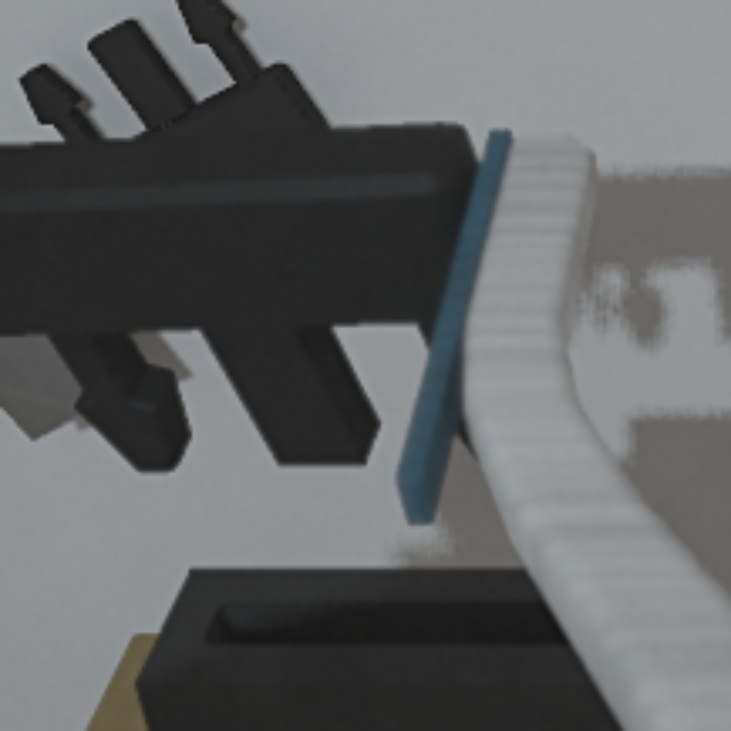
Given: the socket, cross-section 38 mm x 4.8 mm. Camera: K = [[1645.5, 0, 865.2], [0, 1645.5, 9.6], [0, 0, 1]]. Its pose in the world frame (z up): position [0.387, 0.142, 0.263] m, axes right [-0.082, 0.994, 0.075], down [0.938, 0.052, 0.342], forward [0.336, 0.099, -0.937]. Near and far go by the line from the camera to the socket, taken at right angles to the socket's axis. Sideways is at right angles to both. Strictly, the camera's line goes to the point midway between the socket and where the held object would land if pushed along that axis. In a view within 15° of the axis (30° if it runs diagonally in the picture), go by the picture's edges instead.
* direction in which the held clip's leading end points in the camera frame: [0.14, 0.78, 0.61]
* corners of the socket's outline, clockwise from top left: (219, 601), (649, 601), (642, 645), (200, 645)
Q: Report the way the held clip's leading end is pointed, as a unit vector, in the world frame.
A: [0.93, 0.24, -0.29]
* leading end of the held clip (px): (332, 449)
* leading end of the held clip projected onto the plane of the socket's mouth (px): (365, 622)
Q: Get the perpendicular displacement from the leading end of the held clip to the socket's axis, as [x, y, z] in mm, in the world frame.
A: [-0.4, 5.4, 0.5]
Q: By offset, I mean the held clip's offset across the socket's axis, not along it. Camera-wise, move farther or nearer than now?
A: Nearer
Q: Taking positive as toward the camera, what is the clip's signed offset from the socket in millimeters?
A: -2.1 mm
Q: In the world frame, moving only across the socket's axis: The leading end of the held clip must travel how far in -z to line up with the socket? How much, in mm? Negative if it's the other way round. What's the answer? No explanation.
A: -0.5
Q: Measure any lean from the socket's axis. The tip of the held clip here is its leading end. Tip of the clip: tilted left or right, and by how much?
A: Right by 11.6°
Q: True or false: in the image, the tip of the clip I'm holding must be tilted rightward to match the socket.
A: False
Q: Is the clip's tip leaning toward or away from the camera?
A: It's leaning away from the camera.
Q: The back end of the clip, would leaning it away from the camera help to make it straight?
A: Yes
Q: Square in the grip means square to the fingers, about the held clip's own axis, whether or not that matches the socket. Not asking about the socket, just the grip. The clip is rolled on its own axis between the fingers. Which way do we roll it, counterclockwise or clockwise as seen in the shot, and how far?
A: Counterclockwise, 4.9°
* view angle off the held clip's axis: 44.6°
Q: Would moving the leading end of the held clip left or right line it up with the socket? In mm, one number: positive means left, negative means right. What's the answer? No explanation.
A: -5.1
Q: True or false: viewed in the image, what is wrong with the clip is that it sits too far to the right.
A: False
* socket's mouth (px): (428, 623)
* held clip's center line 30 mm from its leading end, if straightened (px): (273, 134)
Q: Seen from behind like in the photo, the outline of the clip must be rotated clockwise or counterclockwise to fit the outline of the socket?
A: counterclockwise
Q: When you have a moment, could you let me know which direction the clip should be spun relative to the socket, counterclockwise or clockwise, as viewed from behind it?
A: Counterclockwise
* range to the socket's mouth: 15.8 cm
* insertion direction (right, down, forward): [0.00, 0.89, 0.45]
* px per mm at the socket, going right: 12.1
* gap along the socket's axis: 19.6 mm
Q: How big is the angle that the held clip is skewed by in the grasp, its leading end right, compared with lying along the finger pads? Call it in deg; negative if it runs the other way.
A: 8.0
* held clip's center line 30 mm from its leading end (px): (189, 187)
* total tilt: 13.7°
